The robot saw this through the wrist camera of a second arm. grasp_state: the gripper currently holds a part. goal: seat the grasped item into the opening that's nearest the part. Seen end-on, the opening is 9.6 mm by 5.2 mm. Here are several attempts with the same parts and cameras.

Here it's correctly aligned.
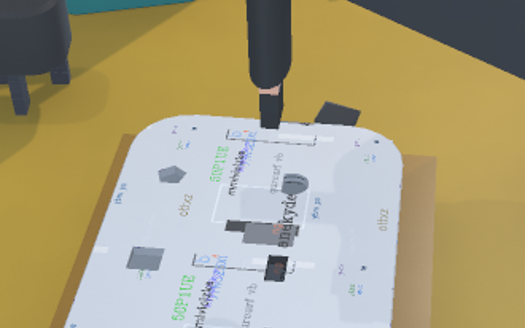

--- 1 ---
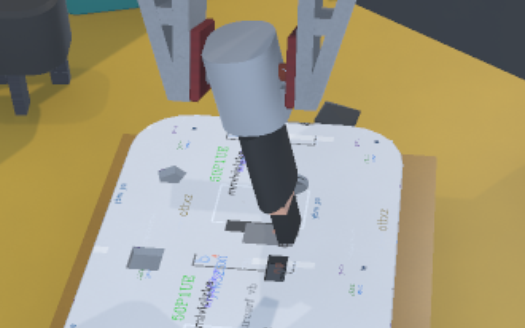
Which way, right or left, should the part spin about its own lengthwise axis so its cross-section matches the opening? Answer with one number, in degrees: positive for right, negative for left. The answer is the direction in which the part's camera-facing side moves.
6
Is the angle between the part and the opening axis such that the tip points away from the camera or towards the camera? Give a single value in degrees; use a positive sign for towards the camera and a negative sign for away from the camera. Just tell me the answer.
2
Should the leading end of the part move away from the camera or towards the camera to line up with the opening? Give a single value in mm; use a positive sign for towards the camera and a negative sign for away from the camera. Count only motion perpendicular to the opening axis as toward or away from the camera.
-1

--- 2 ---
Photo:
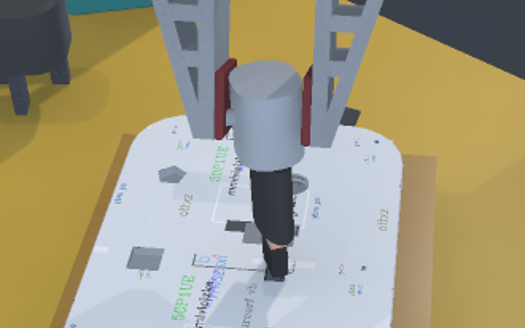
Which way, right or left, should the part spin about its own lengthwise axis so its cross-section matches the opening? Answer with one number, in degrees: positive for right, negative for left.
-24
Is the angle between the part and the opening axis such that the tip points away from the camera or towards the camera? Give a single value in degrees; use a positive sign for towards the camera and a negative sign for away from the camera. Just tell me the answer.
4
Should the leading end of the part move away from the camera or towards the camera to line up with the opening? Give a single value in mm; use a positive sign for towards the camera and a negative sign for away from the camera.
0

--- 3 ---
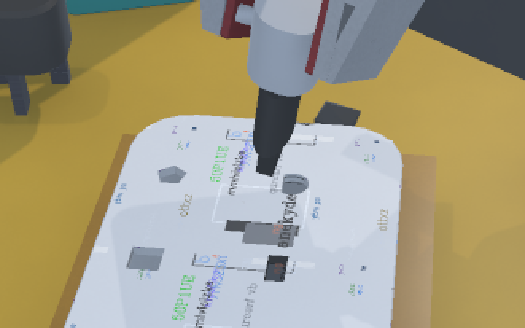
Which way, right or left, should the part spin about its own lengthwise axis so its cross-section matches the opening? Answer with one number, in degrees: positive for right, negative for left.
9
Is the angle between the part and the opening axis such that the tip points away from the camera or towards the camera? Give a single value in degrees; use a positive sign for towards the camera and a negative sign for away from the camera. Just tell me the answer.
-16
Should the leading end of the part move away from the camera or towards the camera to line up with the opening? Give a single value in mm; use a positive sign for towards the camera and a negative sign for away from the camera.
7

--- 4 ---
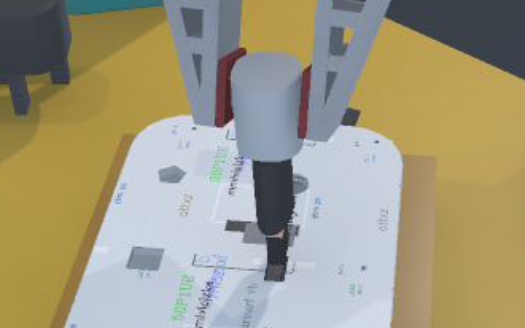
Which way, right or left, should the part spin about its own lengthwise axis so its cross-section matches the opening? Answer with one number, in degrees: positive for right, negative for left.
2
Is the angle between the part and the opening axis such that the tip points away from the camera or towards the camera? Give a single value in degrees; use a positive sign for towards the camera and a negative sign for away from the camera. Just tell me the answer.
2
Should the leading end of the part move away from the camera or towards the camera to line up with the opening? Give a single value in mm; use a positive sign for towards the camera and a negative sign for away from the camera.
4

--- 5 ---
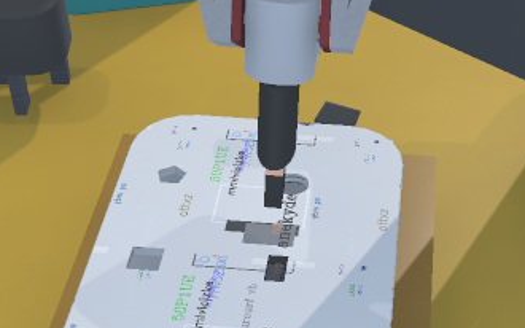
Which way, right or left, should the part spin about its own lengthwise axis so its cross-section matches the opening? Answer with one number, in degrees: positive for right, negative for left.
-2
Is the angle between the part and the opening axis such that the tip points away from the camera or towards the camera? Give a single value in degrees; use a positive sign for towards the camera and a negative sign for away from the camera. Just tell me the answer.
5
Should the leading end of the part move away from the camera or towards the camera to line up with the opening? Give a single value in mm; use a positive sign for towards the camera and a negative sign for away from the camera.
0

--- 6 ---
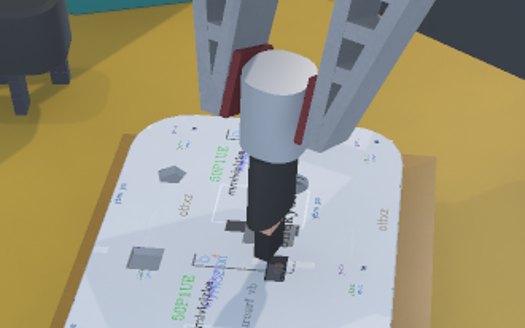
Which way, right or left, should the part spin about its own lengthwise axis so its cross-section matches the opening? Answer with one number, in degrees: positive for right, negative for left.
20
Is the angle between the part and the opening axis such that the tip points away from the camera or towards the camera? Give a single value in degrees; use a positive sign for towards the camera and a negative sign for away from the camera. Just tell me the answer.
-1
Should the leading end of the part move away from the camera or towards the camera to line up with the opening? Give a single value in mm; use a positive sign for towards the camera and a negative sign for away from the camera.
4

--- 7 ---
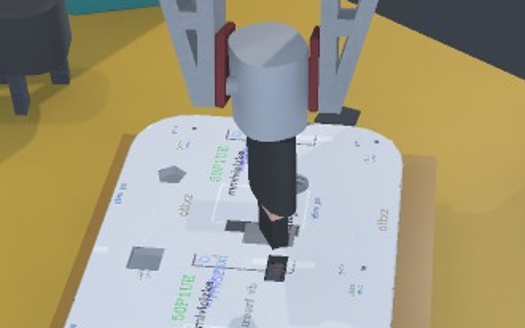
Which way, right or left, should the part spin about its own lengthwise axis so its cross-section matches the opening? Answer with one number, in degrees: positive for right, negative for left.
-30
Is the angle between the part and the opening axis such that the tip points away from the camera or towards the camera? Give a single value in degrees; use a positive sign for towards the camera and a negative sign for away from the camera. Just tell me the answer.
0
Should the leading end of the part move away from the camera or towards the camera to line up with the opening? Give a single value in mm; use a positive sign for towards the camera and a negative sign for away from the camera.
-4
